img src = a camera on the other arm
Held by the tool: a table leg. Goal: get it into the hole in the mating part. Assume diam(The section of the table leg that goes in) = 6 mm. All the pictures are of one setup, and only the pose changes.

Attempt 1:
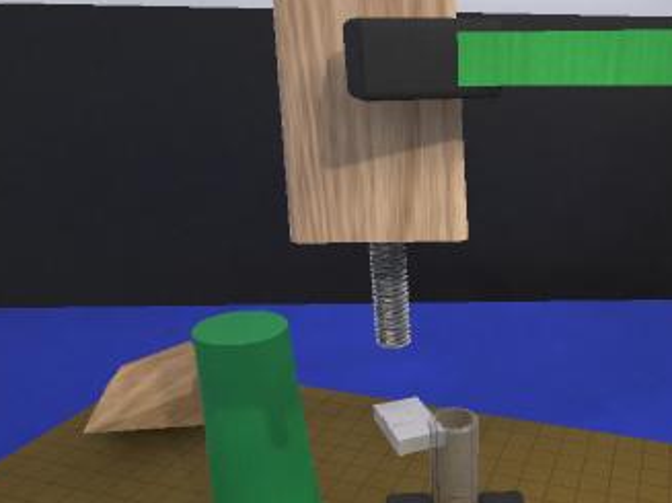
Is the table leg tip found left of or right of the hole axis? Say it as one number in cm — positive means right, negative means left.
-1.1
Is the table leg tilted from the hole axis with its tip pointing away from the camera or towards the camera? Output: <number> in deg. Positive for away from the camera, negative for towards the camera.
0
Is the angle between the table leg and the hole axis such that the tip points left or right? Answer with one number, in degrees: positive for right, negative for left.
0
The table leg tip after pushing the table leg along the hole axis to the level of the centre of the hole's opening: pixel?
[399, 439]

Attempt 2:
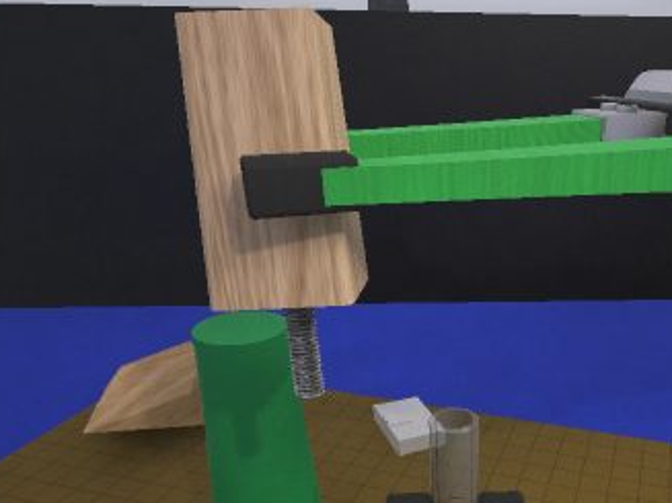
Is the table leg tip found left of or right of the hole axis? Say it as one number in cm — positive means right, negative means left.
-2.8
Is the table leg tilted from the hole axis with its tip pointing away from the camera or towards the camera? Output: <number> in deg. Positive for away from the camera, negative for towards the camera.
-7
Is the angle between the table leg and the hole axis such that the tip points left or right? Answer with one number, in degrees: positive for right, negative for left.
1
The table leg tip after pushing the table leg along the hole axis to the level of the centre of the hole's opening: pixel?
[311, 403]
